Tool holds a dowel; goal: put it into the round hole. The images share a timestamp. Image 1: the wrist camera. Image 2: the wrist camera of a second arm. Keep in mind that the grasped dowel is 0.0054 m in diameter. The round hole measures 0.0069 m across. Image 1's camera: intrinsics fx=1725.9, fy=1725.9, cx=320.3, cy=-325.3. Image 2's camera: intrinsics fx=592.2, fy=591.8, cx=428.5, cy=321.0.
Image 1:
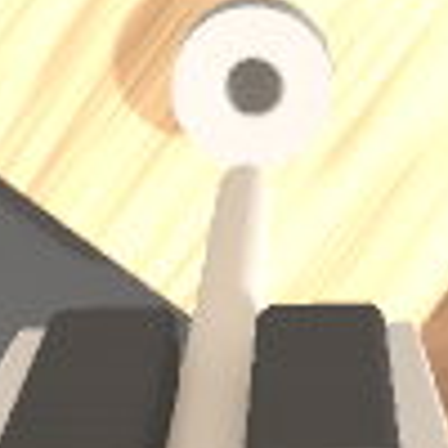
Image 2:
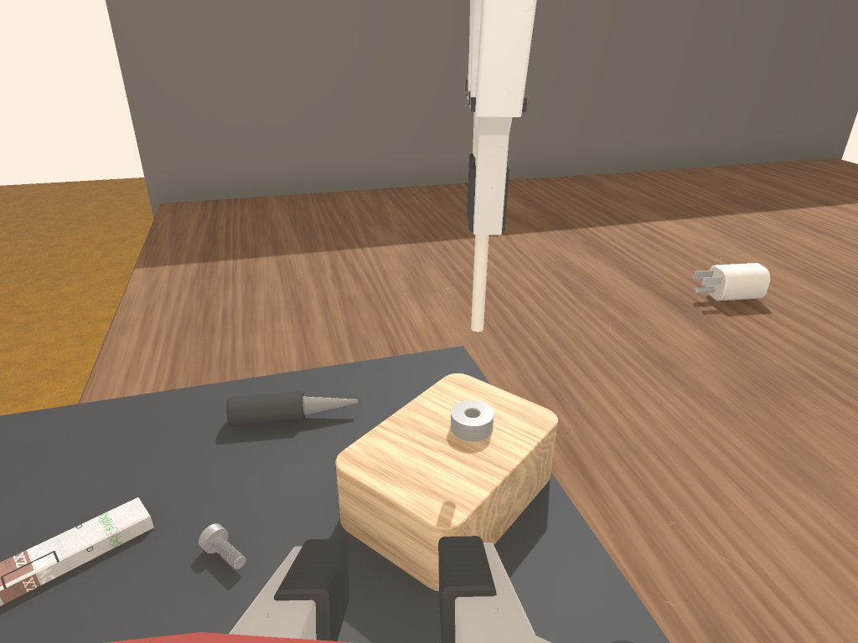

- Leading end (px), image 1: [244, 192]
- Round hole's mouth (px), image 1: [252, 87]
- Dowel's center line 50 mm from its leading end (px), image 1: [215, 403]
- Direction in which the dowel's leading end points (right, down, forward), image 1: [-0.01, 0.01, 1.00]
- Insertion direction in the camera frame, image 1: [0.00, 0.01, 1.00]
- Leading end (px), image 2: [477, 328]
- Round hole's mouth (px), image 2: [472, 412]
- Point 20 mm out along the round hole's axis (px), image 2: [474, 376]
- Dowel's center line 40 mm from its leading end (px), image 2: [481, 240]
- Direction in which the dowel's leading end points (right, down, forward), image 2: [-0.01, 0.88, 0.47]
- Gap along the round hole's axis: 0.0439 m
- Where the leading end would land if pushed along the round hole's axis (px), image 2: [472, 411]
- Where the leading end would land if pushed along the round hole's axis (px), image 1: [258, 89]
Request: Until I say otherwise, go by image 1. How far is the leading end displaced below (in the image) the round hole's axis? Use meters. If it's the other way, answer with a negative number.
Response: 0.0002
